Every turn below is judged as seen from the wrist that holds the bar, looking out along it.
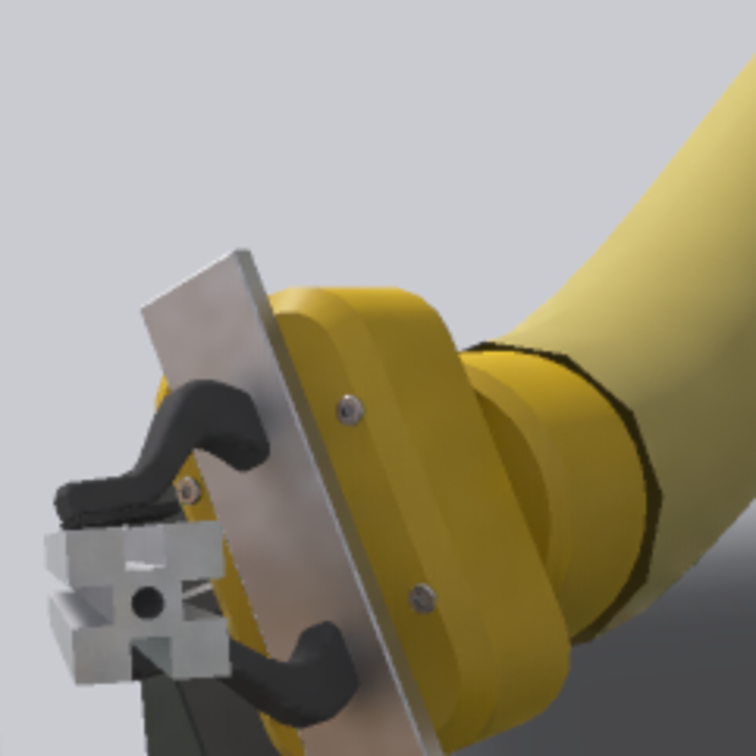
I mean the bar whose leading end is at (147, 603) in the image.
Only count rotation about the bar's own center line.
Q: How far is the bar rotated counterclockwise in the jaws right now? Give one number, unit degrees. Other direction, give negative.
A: 16
